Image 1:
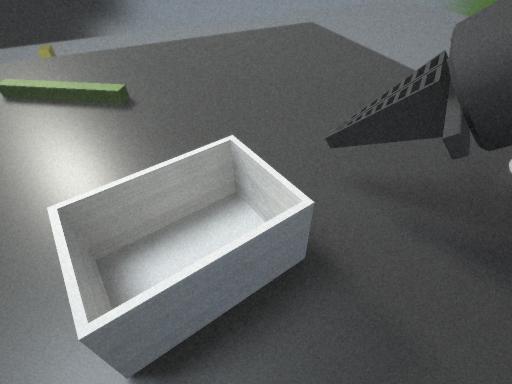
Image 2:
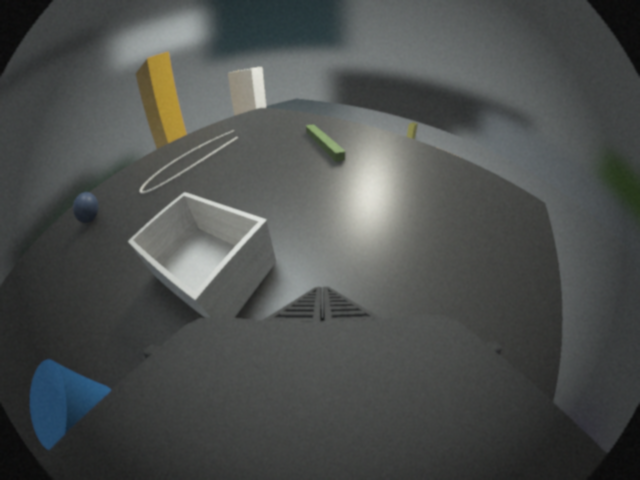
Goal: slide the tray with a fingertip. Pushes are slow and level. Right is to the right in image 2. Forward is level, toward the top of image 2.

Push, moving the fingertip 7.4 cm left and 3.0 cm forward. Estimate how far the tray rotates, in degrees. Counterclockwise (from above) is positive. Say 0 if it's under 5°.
0
